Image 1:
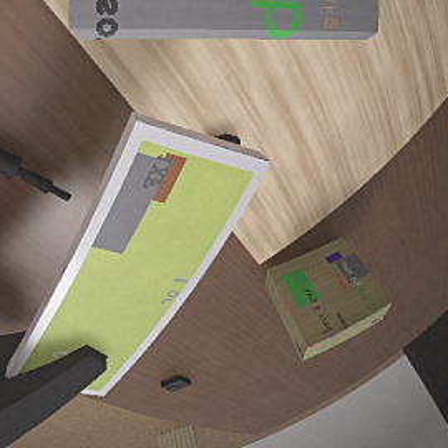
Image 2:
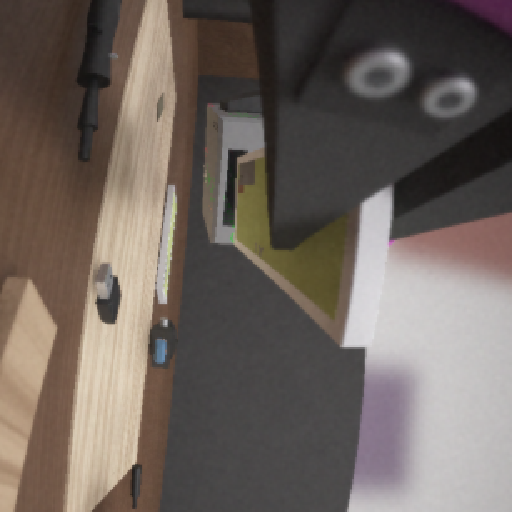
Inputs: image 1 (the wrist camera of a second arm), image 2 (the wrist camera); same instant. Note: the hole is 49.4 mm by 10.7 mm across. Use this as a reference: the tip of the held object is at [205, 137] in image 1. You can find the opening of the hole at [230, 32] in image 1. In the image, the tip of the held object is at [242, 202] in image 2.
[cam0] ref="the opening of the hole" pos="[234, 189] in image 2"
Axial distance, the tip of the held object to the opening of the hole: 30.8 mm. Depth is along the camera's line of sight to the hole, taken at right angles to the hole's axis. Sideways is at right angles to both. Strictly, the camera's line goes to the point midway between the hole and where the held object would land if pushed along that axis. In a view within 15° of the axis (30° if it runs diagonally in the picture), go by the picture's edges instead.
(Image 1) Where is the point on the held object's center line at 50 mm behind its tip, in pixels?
[137, 265]
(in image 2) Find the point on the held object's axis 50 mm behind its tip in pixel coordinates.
[266, 207]
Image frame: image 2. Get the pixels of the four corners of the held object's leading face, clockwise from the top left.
[237, 158], [249, 159], [247, 244], [234, 244]
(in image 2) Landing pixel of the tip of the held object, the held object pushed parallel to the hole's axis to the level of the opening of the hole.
[232, 182]
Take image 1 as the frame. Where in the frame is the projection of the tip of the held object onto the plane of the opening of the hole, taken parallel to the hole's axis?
[213, 31]
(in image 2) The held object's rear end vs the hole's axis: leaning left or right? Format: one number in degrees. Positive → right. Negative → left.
9
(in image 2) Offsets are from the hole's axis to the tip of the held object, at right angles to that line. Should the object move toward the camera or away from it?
away
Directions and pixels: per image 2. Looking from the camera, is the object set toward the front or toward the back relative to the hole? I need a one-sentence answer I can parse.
It is set toward the front.
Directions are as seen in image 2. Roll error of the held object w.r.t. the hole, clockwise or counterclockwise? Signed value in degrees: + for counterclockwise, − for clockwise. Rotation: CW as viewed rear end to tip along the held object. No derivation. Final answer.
0
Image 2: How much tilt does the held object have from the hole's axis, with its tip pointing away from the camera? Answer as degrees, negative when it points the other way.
18
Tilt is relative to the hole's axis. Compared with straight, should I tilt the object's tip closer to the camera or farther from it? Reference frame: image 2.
Closer to the camera.
